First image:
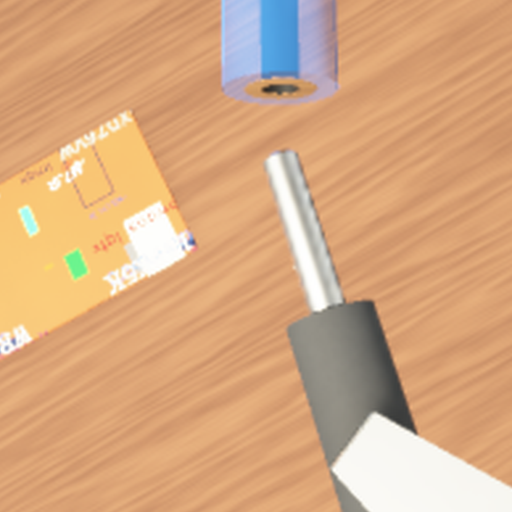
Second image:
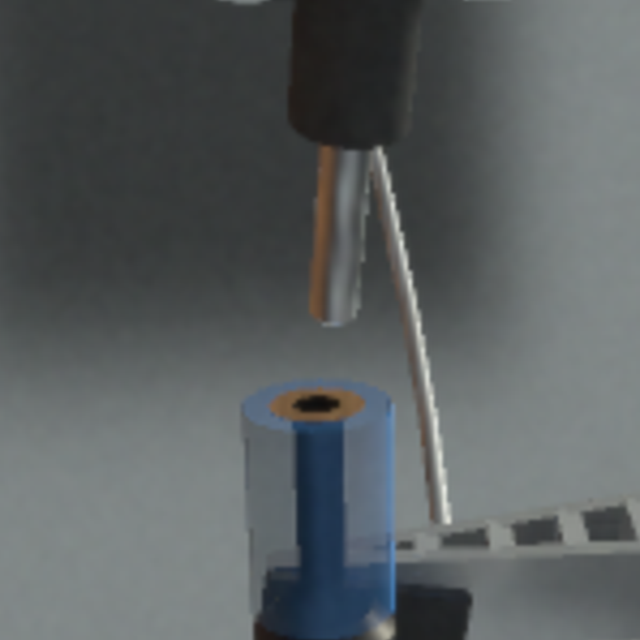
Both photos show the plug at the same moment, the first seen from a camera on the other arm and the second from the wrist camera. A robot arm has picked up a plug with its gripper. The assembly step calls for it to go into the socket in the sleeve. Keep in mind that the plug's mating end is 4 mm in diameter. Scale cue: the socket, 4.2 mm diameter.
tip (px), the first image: (278, 154)
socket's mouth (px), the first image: (280, 88)
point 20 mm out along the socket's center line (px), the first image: (284, 271)
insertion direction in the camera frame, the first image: [-0.03, -0.98, 0.18]
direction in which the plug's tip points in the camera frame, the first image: [-0.30, -0.92, 0.26]
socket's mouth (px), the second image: (317, 404)
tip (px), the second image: (332, 316)
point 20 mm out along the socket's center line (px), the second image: (309, 171)
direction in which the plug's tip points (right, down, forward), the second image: [-0.10, 0.80, 0.59]
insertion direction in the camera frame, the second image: [0.01, 0.93, 0.36]
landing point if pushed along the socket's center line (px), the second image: (334, 403)
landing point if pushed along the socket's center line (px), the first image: (277, 85)
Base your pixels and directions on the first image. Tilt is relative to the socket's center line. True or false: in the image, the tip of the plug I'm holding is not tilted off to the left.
False
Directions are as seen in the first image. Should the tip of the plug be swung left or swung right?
It should be swung right.
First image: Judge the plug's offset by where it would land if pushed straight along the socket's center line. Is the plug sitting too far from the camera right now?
No
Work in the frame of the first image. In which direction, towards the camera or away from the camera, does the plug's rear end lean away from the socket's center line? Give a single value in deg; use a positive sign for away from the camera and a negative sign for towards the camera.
-6
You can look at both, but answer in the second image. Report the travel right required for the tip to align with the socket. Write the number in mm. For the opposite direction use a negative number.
-2
